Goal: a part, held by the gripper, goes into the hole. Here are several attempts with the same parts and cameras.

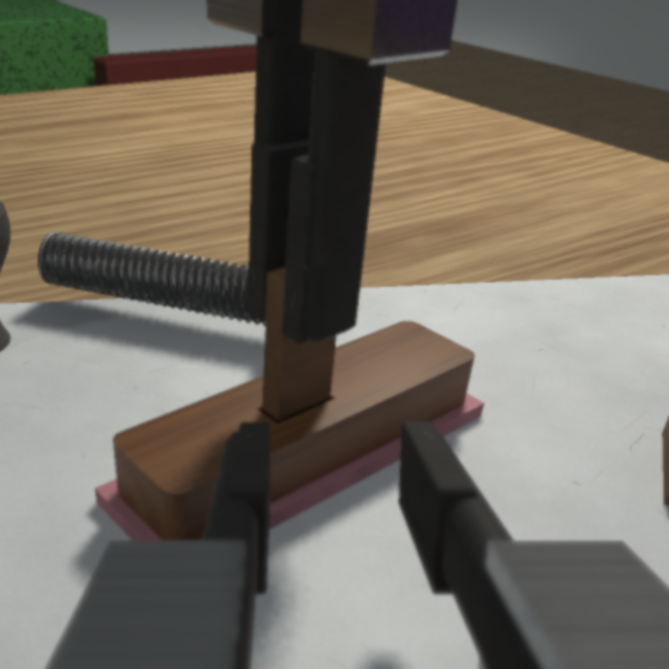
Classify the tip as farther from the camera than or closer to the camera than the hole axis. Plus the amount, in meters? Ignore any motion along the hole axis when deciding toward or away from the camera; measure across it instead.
0.0000 m
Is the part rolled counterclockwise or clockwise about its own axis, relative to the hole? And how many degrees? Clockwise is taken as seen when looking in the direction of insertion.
0.0 deg

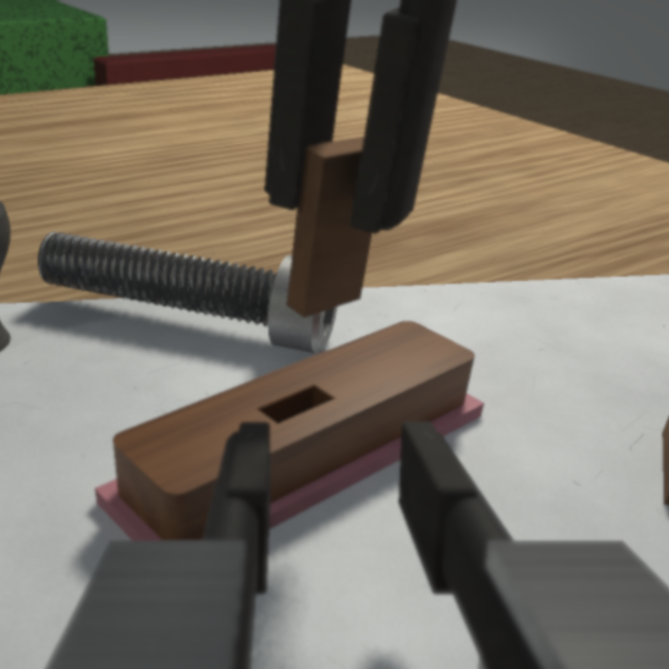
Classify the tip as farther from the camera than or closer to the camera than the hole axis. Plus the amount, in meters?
farther, 0.0009 m
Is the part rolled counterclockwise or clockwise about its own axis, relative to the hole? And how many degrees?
clockwise, 1.8 deg

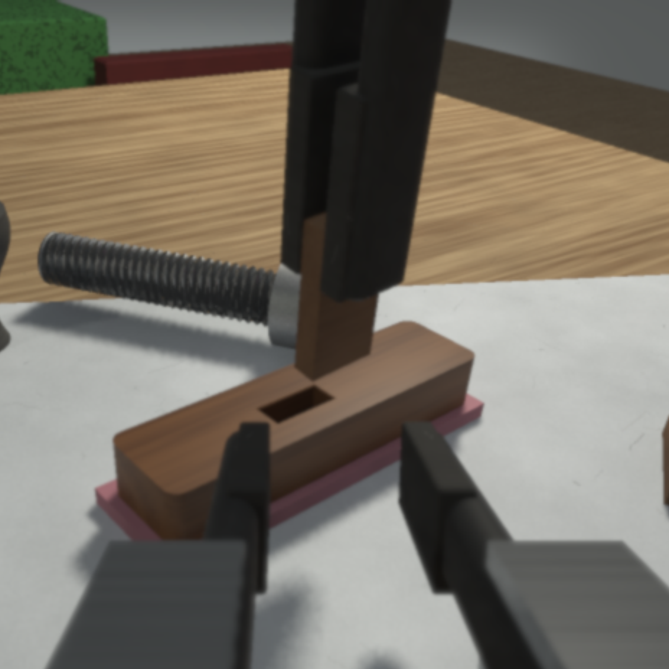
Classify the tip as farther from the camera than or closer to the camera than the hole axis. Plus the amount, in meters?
closer, 0.0103 m
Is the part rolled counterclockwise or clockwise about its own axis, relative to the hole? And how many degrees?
clockwise, 1.4 deg

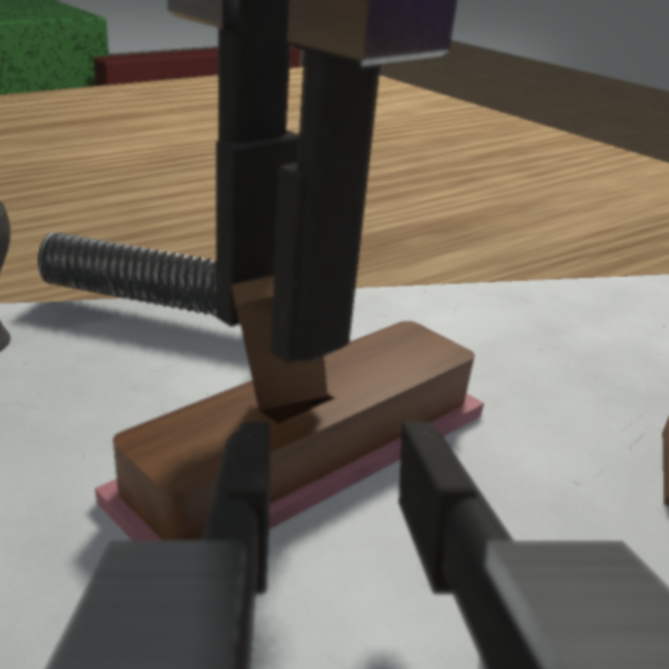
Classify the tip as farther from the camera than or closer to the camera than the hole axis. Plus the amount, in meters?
closer, 0.0015 m
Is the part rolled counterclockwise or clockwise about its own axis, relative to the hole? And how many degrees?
clockwise, 30.0 deg
